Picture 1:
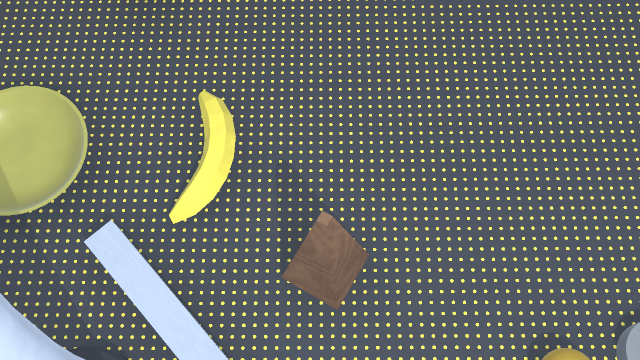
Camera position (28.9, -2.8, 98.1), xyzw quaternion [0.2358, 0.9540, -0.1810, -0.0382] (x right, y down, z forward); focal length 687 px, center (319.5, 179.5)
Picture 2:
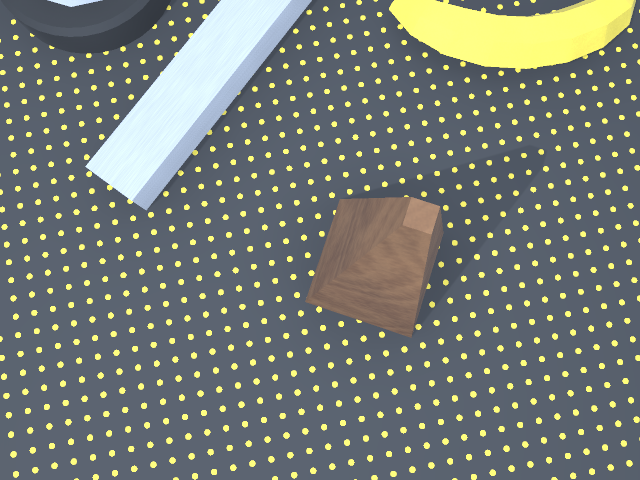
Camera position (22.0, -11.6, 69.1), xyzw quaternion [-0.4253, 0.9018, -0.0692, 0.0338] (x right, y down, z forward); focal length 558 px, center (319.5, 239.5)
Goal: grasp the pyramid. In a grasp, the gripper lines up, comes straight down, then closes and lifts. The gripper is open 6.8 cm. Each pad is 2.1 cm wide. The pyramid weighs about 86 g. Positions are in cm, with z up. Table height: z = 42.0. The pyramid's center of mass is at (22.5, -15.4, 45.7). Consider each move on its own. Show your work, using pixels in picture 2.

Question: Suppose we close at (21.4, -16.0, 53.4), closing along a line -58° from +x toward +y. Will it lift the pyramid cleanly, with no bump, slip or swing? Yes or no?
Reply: Open fingertips: (418, 358) and (484, 134)
Their height above the table: 11.4 cm
Way in: clear.
The fingers overlap it by 1.4 cm from their tips.
Width at the pads: 1.2 cm
Once gripped, the pads press on it about 10° from head-on.
Weight: about 86 g
Center of mass: (383, 257), 0.5 cm horizontally from the middle of where it's gripped
The pads can hold that.
Answer: Yes

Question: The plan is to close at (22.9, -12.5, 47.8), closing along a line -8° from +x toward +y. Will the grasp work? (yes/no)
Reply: Open fingertips: (278, 217) and (370, 370)
Their height above the table: 5.8 cm
Way in: clear.
The fingers overlap it by 1.4 cm from their tips.
They meet a corner or a slope.
That's too steep for friction to hold.
Answer: no

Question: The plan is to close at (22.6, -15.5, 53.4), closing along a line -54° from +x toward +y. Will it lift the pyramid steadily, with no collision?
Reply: Open fingertips: (385, 340) and (437, 113)
Their height above the table: 11.4 cm
Way in: clear.
The fingers overlap it by 1.4 cm from their tips.
Width at the pads: 1.3 cm
Once gripped, the pads press on it about 10° from head-on.
Weight: about 86 g
Center of mass: (383, 257), 0.0 cm horizontally from the middle of where it's gripped
The pads can hold that.
Answer: Yes

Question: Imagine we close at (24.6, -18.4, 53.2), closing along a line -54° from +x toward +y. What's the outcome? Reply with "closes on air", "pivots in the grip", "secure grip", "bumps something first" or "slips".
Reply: Open fingertips: (416, 221) and (464, 11)
Their height above the table: 11.2 cm
Way in: a finger hits the pyramid at (431, 234).
Answer: bumps something first

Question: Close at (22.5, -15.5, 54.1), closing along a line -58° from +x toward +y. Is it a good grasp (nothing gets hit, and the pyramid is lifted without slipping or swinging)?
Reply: Open fingertips: (380, 340) and (452, 108)
Their height above the table: 12.1 cm
Way in: clear.
The fingers overlap it by 0.7 cm from their tips.
Width at the pads: 0.9 cm
Once gripped, the pads press on it about 10° from head-on.
Weight: about 86 g
Center of mass: (383, 257), 0.0 cm horizontally from the middle of where it's gripped
The pads can hold that.
Answer: Yes.

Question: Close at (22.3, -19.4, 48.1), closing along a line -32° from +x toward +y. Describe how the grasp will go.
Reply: Open fingertips: (455, 108) and (486, 277)
Their height above the table: 6.1 cm
Way in: clear.
Between the pads: nothing. They close 0.3 cm to the side of it.
Answer: The fingers miss it, and close on air.
